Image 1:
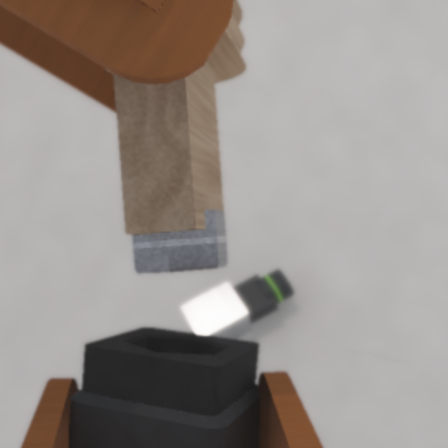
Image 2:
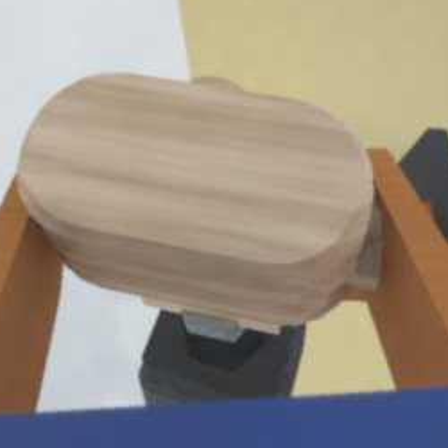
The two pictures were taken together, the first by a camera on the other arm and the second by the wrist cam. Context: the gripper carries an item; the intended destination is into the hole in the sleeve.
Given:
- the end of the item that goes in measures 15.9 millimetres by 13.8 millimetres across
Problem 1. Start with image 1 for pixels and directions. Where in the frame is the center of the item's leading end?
(182, 270)
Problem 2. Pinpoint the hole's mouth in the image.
(177, 343)
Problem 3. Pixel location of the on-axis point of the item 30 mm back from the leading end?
(169, 85)
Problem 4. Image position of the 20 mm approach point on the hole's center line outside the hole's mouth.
(187, 222)
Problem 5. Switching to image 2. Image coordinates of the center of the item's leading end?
(220, 297)
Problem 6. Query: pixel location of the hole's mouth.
(223, 326)
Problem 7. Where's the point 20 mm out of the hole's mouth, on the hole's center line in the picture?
(220, 276)
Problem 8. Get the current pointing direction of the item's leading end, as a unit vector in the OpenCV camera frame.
[0.09, 0.58, 0.81]
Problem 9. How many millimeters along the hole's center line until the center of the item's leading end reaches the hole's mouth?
12.1 mm
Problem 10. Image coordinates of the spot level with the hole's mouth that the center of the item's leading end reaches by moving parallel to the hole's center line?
(222, 326)
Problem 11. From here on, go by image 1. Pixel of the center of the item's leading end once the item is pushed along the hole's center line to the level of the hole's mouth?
(176, 343)
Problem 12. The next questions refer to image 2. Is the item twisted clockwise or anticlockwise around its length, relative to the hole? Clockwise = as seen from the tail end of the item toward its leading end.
anticlockwise
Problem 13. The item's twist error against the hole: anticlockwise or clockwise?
The twist error is anticlockwise.
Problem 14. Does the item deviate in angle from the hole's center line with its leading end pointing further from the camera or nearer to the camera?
further
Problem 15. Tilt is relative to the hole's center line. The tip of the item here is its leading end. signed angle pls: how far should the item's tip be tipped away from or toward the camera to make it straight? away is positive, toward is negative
-9°
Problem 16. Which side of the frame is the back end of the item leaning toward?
Left
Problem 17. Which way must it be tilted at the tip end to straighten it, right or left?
left
